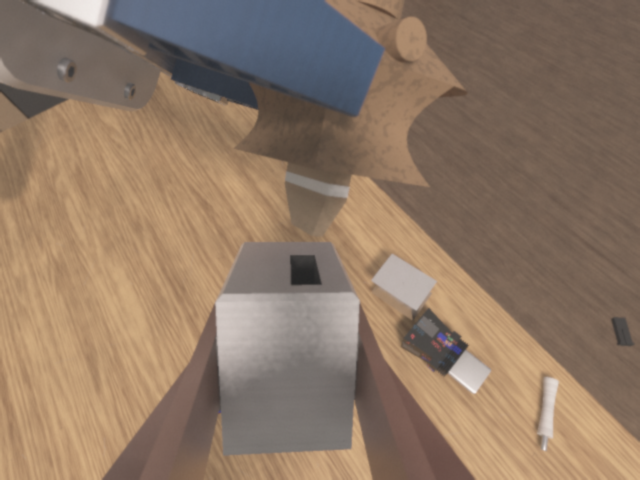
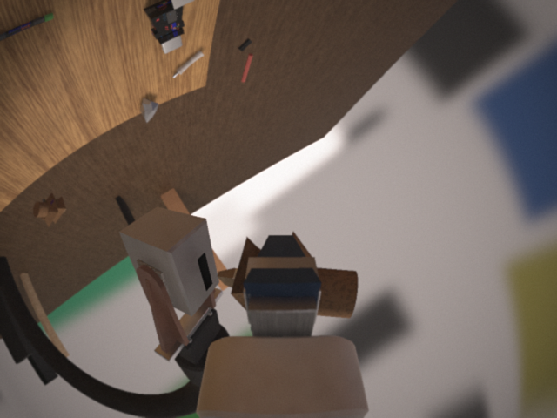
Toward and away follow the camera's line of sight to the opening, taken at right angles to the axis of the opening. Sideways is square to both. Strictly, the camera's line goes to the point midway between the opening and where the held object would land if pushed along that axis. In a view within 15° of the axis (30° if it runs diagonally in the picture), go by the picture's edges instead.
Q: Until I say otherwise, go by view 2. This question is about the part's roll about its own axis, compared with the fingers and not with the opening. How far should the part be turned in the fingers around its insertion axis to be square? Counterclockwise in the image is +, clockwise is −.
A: -24°
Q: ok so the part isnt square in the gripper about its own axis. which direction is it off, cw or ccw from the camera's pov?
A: ccw
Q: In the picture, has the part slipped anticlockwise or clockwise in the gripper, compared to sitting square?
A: anticlockwise
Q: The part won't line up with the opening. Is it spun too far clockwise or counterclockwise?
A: It's spun 24° too far counterclockwise.
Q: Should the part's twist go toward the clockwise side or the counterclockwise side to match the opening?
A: clockwise
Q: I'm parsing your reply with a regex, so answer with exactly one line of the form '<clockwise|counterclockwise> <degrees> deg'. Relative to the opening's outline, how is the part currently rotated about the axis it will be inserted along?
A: counterclockwise 24 deg
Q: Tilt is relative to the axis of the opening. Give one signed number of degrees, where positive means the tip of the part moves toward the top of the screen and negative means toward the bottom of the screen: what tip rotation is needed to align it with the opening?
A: 7
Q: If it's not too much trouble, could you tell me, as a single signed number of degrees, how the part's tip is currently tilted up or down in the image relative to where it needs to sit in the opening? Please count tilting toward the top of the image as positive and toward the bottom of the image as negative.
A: -7°
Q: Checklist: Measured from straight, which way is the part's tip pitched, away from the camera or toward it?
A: The tip is pitched 5° toward the camera.
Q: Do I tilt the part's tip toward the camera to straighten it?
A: No.
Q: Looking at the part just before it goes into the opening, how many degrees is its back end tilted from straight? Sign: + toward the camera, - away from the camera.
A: -5°
